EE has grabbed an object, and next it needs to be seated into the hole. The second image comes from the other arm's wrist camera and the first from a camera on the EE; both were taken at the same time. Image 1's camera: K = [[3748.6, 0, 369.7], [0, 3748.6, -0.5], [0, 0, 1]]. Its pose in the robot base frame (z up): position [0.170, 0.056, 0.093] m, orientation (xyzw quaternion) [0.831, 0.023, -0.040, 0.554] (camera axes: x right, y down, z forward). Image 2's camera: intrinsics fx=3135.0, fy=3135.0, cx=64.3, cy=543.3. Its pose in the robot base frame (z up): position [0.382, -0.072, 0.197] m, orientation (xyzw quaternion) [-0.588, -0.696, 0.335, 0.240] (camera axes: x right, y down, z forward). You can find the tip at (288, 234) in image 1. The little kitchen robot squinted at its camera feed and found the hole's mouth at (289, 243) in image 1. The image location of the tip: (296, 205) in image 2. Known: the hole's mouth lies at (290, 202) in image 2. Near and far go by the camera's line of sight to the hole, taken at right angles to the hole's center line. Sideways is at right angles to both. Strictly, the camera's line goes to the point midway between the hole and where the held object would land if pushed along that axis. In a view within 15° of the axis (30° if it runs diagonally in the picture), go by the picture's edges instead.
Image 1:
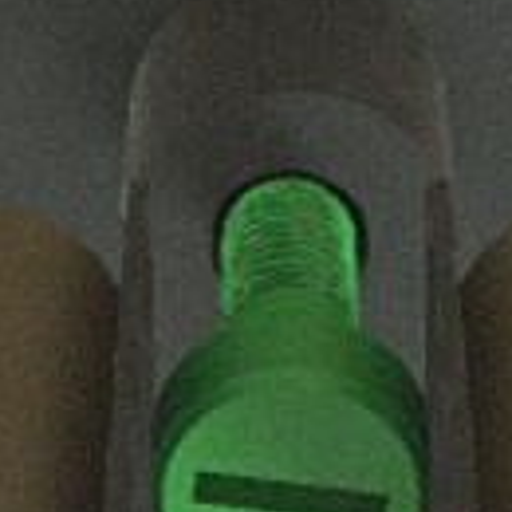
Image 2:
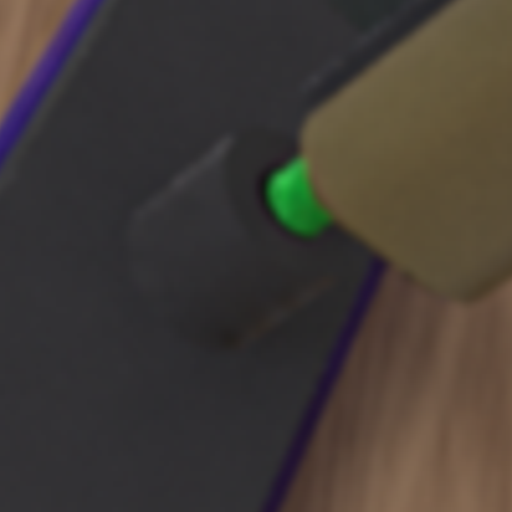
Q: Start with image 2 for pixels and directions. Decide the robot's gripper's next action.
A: It's lined up and straight, so slide it straight in.
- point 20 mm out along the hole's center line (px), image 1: (291, 479)
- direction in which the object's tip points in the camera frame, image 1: [-0.02, -0.41, 0.91]
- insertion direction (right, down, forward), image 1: [-0.02, -0.42, 0.91]
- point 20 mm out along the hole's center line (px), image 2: (448, 81)
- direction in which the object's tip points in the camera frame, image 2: [-0.60, 0.43, 0.67]
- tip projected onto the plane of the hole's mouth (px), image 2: (295, 206)
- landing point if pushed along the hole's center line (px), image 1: (288, 232)
